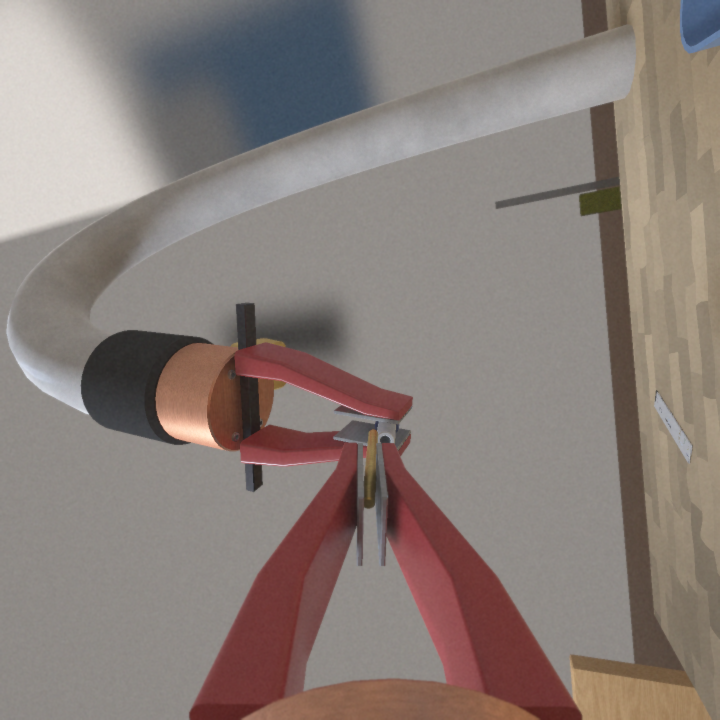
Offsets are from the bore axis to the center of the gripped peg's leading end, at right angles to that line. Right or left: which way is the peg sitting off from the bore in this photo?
left
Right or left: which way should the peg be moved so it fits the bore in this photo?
right
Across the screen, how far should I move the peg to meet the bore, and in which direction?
5.3 mm to the right
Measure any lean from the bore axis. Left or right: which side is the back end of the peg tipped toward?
Right
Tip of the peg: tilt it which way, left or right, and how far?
3° to the right
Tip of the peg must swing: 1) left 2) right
2
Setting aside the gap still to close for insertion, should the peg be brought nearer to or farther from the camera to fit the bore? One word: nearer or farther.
farther
